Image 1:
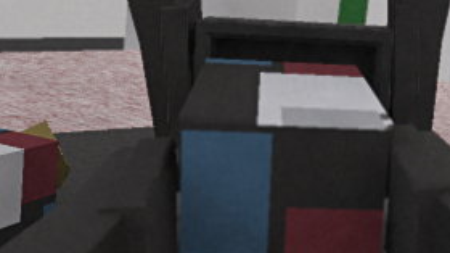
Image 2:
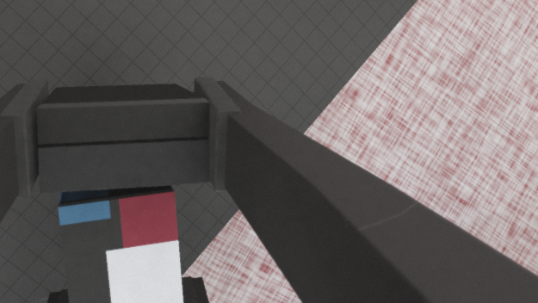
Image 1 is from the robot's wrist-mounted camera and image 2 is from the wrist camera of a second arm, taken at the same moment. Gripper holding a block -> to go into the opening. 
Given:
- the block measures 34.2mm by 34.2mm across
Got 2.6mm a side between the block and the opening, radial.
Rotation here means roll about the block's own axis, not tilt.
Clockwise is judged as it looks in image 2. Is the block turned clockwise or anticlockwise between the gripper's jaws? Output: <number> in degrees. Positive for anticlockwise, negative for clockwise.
5.4

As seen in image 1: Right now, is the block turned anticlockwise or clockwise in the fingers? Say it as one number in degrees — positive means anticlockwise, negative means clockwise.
-5.4

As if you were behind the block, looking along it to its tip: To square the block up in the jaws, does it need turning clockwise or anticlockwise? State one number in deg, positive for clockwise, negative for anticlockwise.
-5.4
